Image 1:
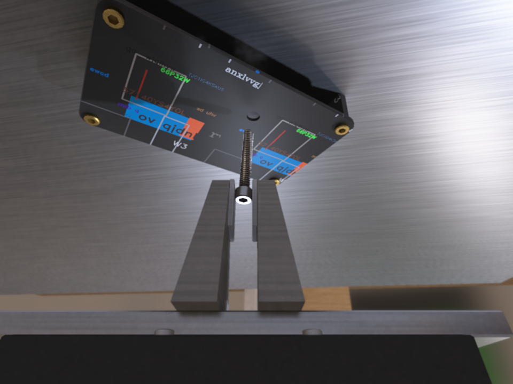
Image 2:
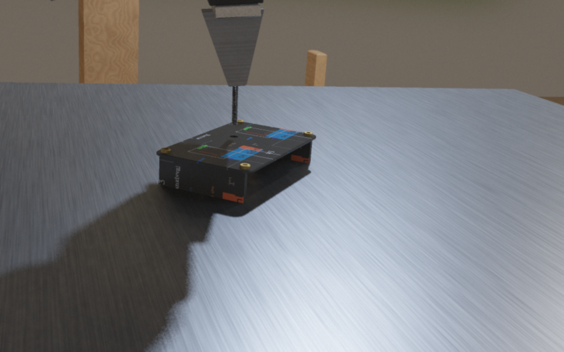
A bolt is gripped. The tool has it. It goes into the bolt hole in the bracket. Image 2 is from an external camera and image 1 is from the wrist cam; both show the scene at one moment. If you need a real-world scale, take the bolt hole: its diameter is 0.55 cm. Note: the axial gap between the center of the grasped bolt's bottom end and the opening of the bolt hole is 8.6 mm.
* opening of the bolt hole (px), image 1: [253, 116]
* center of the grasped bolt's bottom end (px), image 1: [248, 132]
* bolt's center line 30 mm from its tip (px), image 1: [243, 196]
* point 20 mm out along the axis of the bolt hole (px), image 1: [252, 155]
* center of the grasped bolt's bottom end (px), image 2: [234, 124]
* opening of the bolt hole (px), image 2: [233, 136]
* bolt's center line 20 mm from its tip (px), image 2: [235, 93]
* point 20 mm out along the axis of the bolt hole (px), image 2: [235, 105]
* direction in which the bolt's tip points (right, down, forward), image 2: [-0.04, 0.94, 0.33]
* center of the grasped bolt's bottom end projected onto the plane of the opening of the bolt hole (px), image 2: [233, 137]
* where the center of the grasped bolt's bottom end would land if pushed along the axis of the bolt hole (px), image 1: [249, 116]

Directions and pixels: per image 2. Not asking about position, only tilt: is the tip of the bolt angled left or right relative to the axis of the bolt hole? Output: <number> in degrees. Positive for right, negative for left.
2.0

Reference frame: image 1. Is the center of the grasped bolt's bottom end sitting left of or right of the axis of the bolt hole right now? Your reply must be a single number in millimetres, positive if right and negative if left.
-1.7

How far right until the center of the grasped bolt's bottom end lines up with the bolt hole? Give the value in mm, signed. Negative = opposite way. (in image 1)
1.7

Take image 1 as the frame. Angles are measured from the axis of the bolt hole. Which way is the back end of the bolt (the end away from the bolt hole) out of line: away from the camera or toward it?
Toward it

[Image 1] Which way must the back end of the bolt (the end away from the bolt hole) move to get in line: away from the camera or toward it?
Away from the camera
